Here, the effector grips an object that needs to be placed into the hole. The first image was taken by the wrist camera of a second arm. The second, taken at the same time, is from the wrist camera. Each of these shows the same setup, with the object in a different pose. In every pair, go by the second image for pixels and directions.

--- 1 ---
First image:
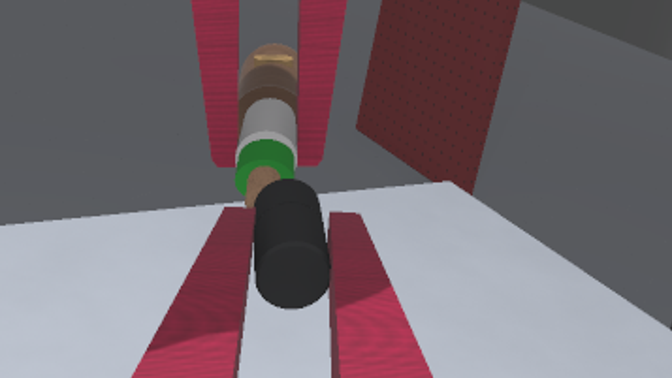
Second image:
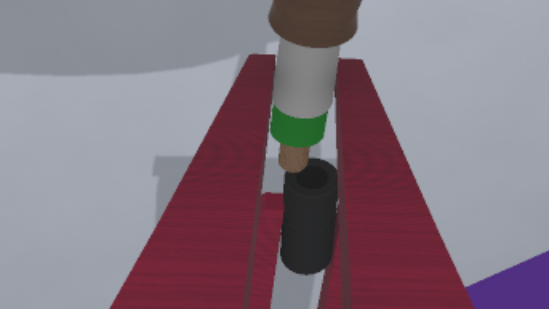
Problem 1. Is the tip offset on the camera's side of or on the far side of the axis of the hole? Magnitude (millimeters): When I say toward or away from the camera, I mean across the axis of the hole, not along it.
0.5 mm to the far side

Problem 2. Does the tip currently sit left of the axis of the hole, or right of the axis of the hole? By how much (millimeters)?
4.3 mm left

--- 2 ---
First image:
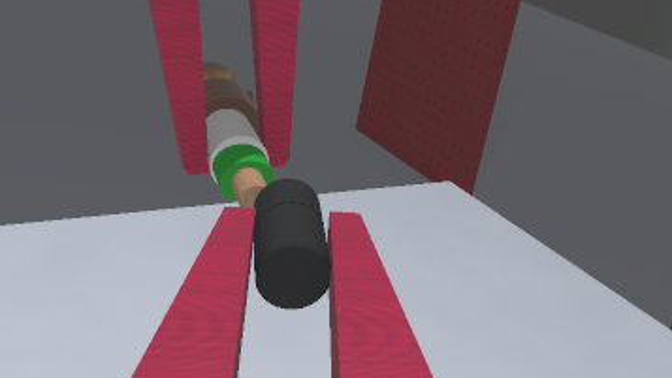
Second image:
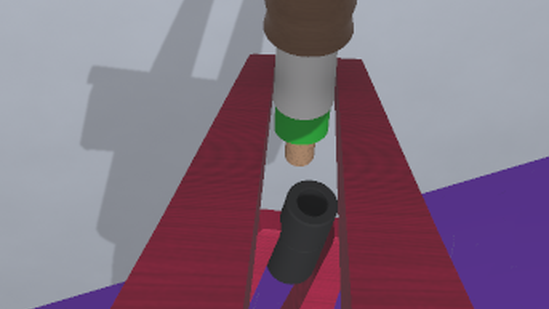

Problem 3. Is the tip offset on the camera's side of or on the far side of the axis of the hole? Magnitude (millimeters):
1.9 mm to the far side

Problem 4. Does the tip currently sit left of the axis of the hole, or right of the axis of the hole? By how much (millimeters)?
6.1 mm left

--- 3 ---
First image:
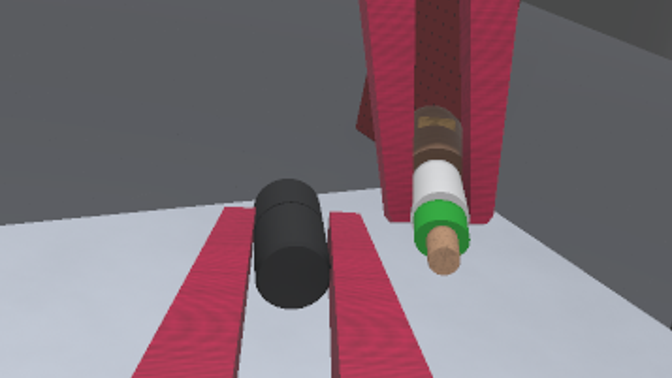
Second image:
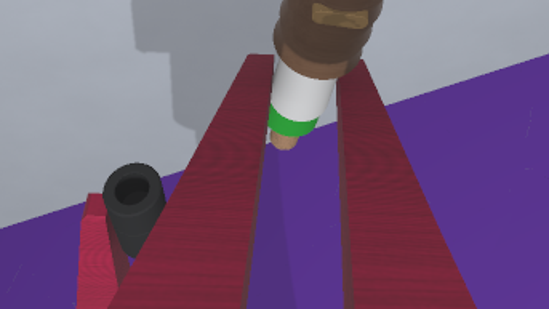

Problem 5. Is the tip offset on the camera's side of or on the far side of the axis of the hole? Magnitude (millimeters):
3.8 mm to the far side

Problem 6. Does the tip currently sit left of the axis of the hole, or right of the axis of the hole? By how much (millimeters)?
32.4 mm right

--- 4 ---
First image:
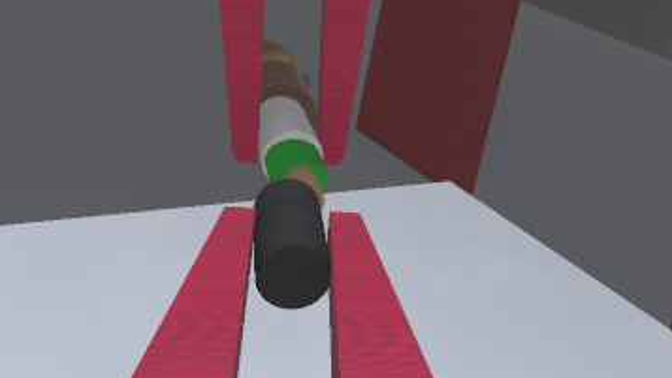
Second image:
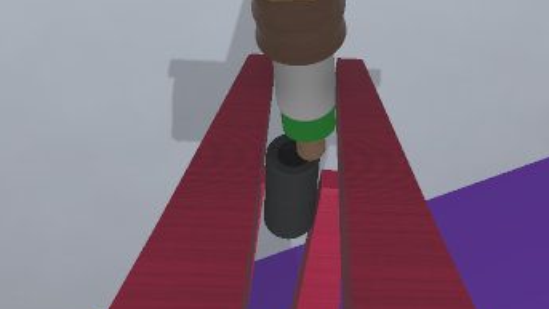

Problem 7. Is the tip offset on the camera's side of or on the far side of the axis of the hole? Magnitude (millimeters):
0.1 mm to the far side

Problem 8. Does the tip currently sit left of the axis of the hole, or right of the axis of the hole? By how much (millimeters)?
3.8 mm right

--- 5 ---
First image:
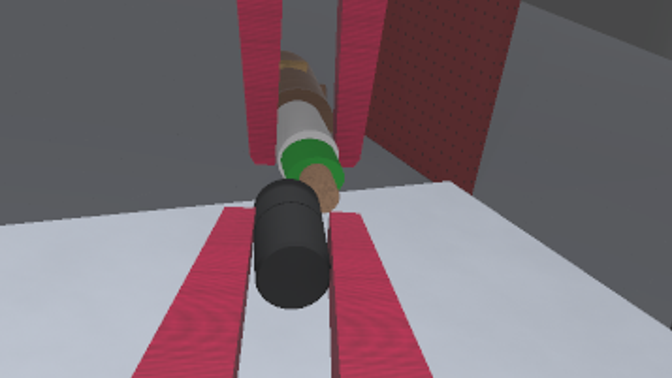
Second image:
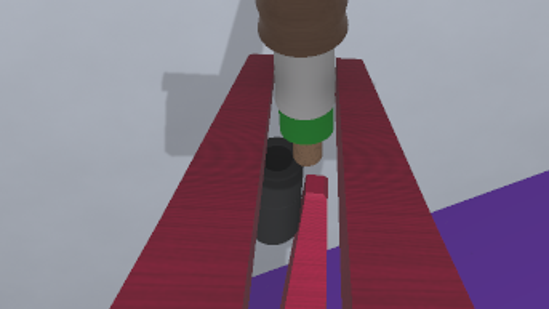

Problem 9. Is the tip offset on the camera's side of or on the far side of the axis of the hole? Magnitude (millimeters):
0.8 mm to the camera's side

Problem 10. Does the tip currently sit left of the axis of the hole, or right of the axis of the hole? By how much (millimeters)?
6.6 mm right

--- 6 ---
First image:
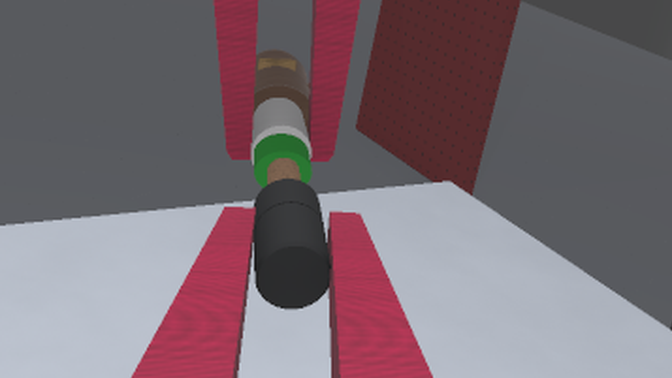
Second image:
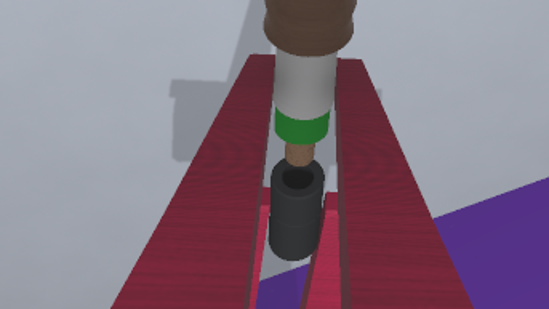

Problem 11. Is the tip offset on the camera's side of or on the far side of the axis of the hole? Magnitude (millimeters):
0.0 mm

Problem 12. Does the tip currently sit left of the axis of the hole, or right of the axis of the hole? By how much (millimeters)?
0.0 mm
